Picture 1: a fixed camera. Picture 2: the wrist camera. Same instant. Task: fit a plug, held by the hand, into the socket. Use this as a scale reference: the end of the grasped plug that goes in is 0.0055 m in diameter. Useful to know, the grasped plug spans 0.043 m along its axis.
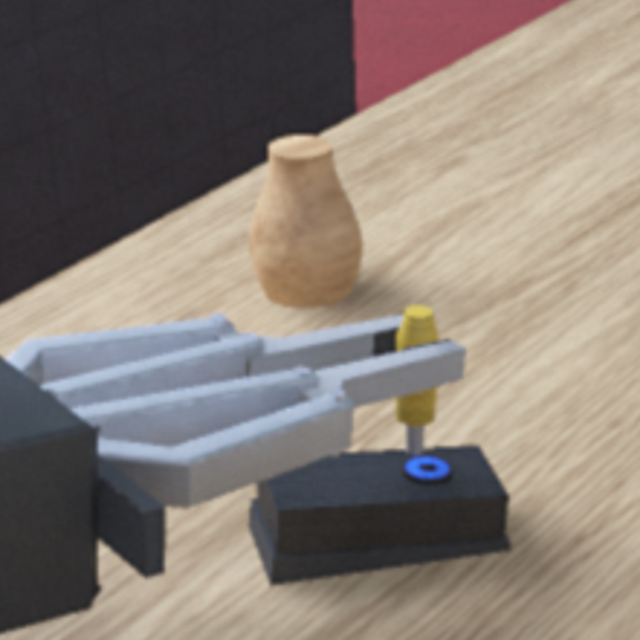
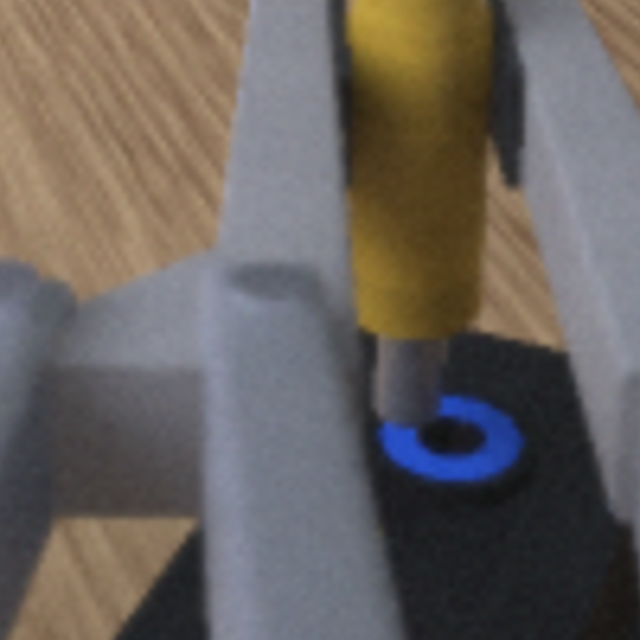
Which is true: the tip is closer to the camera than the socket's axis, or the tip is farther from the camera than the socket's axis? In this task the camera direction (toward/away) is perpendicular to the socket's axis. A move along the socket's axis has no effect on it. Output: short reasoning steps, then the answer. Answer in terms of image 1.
Image 1: tip at (414, 452), socket at (427, 467)
Image 2: tip at (407, 414), socket at (451, 437)
Let g be the gap along the axis, d the offset away from image 1's camera, and s the offset to the right in image 1
s ≈ -4.1 mm
In image 1 it looks 4.0 mm out along the axis: 0.89 g + 0.45 d = 4.0
In image 2 it looks -3.6 mm across the axis (right is positive): -0.84 d + 0.54 s = -3.6
Solving: g = 3.7 mm, d = 1.6 mm
Answer: farther
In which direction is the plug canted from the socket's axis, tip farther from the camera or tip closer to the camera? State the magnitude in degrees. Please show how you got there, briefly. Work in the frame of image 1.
If it were straight, the plug would be seen about 63° from end-on
It's seen about 62° from end-on
Its rear end leans 63 - 62 = 1° closer to the camera, so its tip points farther from the camera
Answer: 1° farther
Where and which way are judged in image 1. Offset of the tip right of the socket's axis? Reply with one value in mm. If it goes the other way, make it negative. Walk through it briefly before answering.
Tip at (414, 452), socket at (427, 467)
Gap along the axis ≈ 3.6 mm
Pushed straight in, it lands at (413, 463)
Its miss has a component of 14.4 px left
Scale that way ≈ 3.54 px/mm
Offset = 14.4 / 3.54 = 4.1 mm
Answer: -4.1
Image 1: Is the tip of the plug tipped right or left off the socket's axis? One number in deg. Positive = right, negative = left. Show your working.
Tip at (414, 452)
30 mm back along its center line: (417, 354)
If it were straight, that would be at (421, 353)
The difference has a component of 3.7 px left
At about 3.66 px/mm, that's 3.7 / 3.66 = 1.0 mm
Its rear end leans asin(1.0 / 30) = 2° that way, so its tip points right
Answer: +2
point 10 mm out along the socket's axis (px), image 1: (430, 435)
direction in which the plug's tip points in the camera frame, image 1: [-0.02, 0.81, 0.59]
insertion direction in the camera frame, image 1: [-0.06, 0.82, 0.56]
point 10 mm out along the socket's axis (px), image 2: (455, 333)
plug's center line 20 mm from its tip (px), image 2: (414, 202)
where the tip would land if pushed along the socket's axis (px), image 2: (406, 452)
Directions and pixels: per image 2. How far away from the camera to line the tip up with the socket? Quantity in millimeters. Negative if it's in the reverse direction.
+2.4
